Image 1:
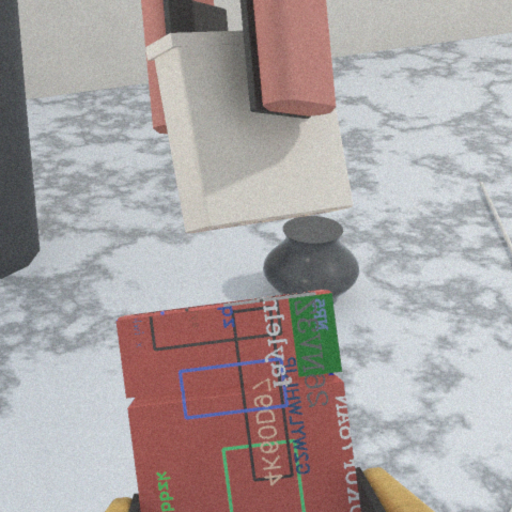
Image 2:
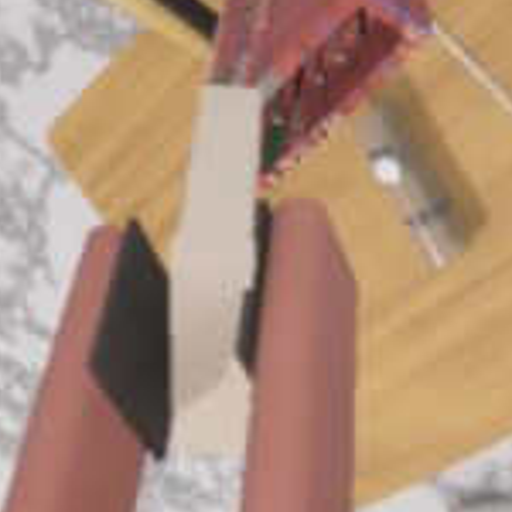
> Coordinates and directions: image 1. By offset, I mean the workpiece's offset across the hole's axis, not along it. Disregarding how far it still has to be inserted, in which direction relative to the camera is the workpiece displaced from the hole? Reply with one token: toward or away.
toward
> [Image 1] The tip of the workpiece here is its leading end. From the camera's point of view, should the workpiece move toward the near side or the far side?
Toward the far side.
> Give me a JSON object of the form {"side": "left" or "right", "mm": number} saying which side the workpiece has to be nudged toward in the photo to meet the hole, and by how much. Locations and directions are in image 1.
{"side": "left", "mm": 9}
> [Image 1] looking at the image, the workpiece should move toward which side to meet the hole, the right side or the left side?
the left side
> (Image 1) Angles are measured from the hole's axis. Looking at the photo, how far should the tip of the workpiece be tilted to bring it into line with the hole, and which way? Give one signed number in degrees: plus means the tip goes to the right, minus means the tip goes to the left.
-3°
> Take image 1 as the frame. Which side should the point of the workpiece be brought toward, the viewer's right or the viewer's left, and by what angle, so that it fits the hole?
The viewer's left, 3°
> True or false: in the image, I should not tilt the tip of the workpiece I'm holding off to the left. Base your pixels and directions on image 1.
False
